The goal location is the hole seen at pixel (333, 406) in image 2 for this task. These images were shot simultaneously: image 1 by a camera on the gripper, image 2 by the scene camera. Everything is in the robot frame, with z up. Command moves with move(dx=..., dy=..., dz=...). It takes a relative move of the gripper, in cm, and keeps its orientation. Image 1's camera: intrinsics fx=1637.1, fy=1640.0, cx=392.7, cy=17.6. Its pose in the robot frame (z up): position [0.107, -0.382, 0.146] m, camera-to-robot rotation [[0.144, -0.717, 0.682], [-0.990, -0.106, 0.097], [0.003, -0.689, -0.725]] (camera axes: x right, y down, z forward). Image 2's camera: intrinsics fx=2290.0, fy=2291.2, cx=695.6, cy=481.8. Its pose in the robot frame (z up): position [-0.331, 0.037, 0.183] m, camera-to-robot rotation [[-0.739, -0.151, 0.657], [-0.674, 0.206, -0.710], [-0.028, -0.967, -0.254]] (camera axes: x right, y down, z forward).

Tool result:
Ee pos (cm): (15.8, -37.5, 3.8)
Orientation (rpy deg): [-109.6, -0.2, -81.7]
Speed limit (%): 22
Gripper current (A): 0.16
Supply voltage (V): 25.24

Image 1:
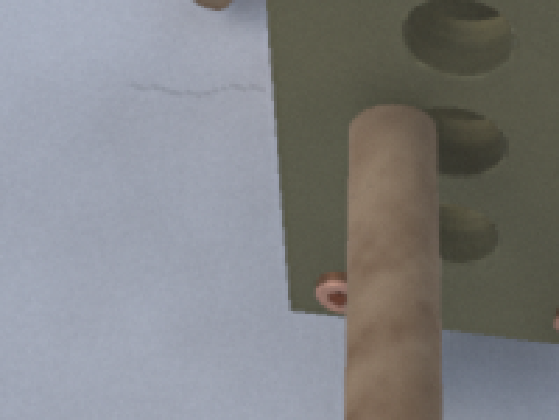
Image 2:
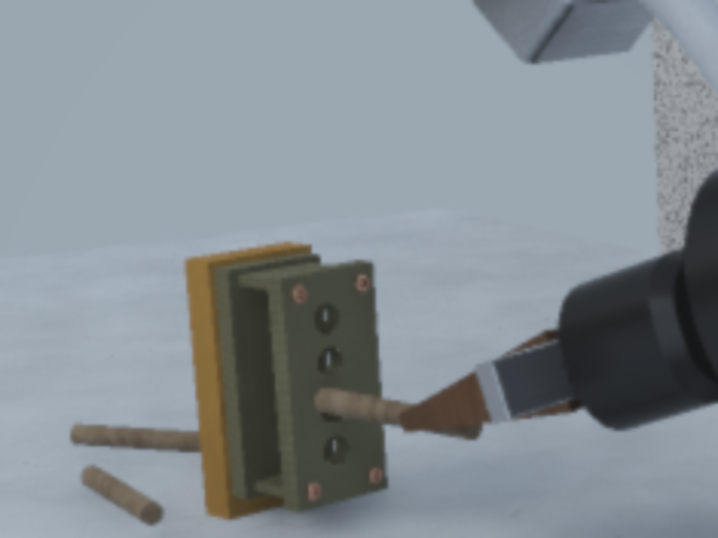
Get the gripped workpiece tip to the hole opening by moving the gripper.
move(dx=0.2, dy=-0.5, dz=-0.3)
